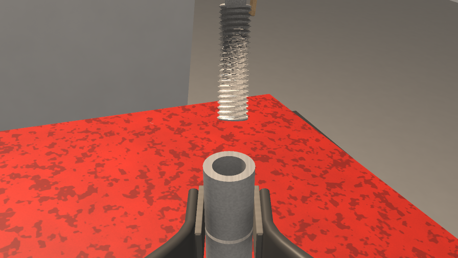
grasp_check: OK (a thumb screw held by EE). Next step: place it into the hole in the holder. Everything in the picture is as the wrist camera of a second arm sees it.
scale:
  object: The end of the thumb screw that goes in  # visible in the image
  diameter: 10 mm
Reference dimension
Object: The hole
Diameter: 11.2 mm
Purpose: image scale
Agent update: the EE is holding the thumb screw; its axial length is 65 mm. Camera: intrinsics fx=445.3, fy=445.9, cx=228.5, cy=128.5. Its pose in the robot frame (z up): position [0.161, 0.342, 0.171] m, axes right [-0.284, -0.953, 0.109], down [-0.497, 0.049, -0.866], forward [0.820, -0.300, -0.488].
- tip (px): [232, 119]
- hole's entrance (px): [229, 165]
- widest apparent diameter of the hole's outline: 34 px
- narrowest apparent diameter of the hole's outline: 20 px
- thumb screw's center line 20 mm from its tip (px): [234, 54]
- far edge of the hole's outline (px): [229, 156]
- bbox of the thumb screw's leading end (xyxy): [217, 117, 247, 121]
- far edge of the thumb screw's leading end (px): [232, 117]
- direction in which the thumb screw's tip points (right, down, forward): [-0.02, 0.99, 0.15]
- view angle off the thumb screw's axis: 83 degrees
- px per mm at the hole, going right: 3.0
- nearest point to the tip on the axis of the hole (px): [229, 121]
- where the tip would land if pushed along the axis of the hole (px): [232, 162]
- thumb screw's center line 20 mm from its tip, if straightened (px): [233, 58]
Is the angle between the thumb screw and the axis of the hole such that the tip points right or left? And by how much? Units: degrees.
1 degree left
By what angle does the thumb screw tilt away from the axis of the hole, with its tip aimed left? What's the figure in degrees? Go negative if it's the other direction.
1
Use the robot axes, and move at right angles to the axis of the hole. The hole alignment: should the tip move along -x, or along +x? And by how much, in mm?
1.1 mm -x
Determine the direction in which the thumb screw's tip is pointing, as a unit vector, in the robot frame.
[-0.36, 0.02, -0.93]
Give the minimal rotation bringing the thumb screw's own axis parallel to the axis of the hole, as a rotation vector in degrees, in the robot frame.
[-7, -21, 2]
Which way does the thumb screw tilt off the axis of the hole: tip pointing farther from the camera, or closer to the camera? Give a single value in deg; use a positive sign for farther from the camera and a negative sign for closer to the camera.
-22
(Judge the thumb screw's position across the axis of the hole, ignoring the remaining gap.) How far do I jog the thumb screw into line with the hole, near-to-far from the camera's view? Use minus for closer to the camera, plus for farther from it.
-1.5 mm
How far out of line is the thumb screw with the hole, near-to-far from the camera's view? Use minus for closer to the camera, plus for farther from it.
+1.5 mm
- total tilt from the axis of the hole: 22 degrees
